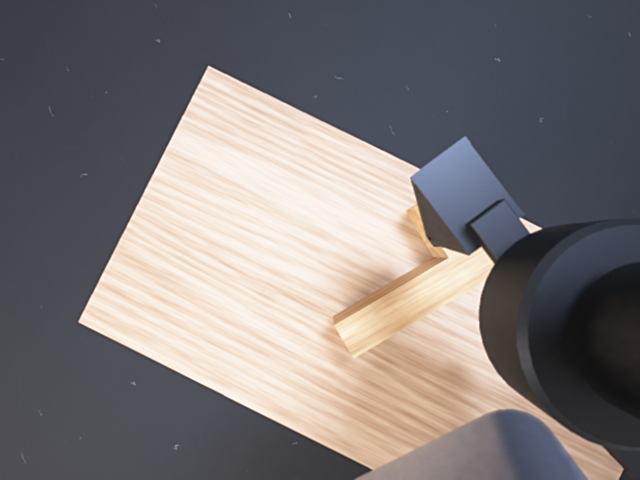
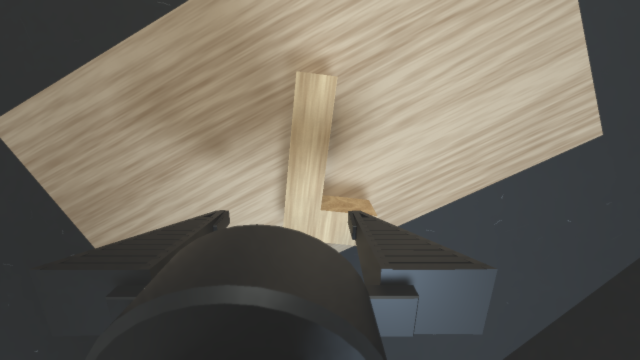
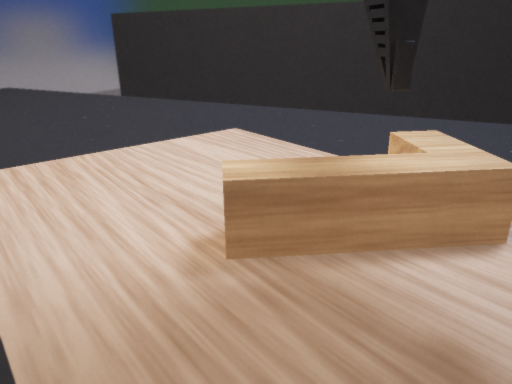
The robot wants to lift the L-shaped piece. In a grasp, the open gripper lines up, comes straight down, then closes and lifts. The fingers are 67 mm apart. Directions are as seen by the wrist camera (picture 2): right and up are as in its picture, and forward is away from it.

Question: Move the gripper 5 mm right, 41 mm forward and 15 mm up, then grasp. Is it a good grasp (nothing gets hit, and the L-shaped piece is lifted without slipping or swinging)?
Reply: Yes
